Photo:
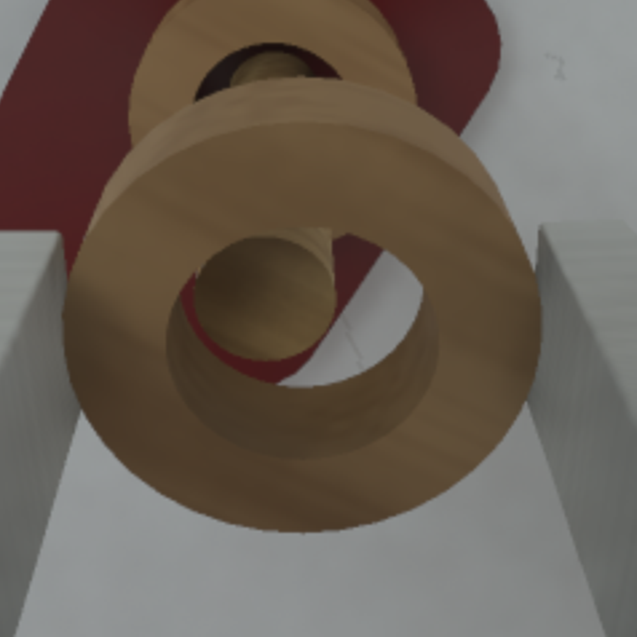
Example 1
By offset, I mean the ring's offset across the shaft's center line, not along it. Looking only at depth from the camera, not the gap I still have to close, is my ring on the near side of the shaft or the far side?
It's on the near side.

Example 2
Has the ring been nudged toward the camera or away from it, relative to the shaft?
Toward it

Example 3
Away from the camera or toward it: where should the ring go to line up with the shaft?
Away from it

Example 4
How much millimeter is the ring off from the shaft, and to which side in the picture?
3.3 mm to the right
